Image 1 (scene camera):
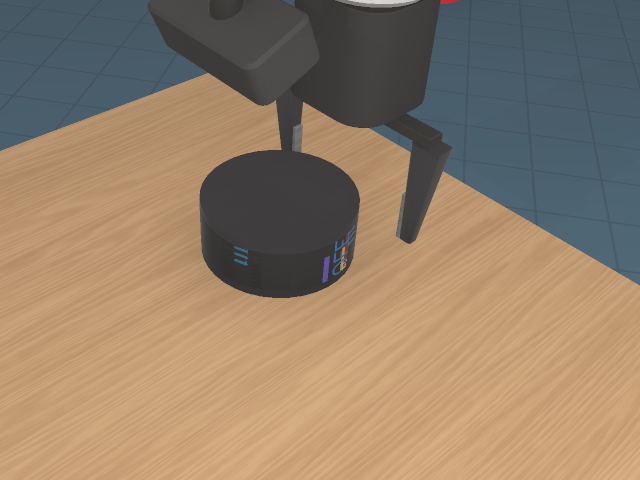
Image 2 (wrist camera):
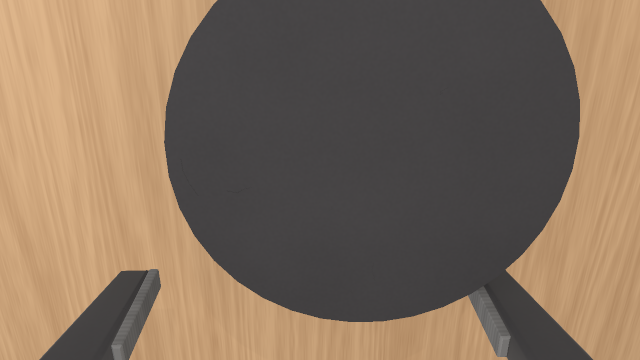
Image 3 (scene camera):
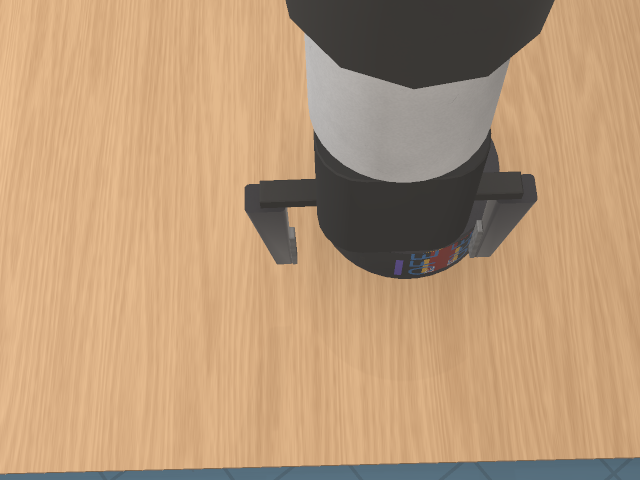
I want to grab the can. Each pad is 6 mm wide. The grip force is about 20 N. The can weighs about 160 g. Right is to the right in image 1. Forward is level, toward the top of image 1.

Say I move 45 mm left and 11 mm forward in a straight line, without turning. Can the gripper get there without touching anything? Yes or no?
No
